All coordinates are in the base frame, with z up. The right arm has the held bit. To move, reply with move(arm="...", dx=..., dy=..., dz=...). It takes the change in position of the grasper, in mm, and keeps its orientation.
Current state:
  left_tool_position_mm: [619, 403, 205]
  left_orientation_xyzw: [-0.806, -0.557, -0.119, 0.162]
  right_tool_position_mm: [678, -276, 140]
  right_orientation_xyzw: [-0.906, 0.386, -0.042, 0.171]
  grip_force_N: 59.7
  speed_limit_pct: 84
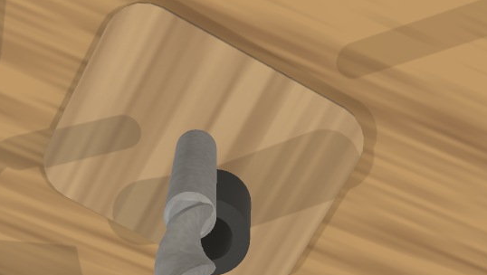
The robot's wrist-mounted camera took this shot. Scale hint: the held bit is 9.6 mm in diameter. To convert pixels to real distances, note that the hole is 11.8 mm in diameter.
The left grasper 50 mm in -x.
move(arm="left", dx=-50, dy=0, dz=0)
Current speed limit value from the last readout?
84%
